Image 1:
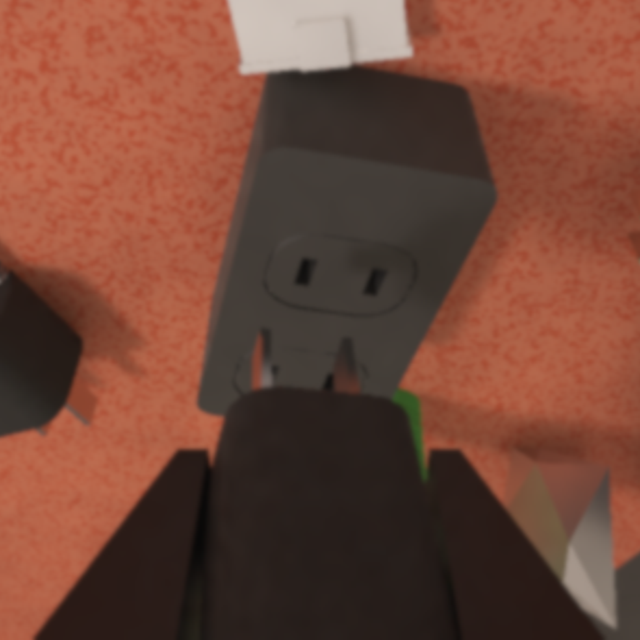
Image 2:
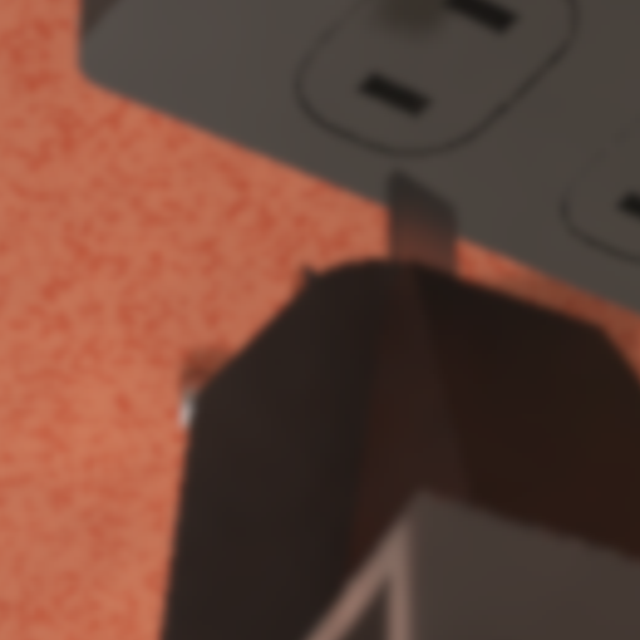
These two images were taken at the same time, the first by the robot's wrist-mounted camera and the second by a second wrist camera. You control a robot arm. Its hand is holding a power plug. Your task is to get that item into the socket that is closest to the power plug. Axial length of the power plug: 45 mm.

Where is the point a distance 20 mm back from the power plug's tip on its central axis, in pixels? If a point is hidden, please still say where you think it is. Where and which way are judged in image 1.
(311, 479)

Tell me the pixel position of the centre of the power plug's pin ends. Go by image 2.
(373, 236)

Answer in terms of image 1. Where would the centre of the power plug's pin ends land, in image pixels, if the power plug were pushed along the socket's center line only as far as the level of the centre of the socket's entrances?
(304, 255)

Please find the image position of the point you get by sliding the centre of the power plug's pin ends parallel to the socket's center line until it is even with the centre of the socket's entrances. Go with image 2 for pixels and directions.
(351, 86)

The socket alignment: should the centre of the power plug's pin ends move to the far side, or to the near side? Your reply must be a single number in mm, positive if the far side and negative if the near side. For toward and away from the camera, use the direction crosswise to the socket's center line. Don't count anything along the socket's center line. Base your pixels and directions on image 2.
-2

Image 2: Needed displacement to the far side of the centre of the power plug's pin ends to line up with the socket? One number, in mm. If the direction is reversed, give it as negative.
-2

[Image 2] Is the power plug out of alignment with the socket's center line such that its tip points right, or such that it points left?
right

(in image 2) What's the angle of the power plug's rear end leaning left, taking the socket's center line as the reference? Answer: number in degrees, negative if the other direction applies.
6

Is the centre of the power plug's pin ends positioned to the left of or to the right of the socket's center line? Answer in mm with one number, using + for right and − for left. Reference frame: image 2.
-8

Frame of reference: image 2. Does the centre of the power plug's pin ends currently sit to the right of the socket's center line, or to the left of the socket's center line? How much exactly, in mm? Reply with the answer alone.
8 mm left

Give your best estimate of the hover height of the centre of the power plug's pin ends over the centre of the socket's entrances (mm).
16

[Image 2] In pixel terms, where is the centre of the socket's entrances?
(437, 53)

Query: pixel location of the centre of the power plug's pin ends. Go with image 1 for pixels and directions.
(302, 346)

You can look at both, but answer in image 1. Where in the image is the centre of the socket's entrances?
(340, 277)

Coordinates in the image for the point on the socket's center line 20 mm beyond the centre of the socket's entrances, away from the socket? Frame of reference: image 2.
(477, 238)

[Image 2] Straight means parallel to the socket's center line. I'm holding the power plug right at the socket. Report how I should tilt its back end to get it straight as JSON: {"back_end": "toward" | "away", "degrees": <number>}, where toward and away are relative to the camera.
{"back_end": "away", "degrees": 10}

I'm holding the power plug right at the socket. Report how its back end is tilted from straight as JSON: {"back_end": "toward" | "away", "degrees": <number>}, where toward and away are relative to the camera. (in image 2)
{"back_end": "toward", "degrees": 10}

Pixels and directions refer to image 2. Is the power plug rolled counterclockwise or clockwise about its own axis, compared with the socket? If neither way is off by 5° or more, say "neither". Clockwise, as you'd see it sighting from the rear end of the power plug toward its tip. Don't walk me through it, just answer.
neither

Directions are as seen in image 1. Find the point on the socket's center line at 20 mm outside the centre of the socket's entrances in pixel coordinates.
(343, 393)

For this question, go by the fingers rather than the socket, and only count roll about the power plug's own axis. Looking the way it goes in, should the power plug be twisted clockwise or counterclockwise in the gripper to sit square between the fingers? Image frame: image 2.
It should be twisted counterclockwise in the gripper.

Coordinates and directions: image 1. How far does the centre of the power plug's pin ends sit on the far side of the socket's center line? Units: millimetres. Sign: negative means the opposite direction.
-6

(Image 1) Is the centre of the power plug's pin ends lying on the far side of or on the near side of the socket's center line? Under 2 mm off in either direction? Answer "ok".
near side
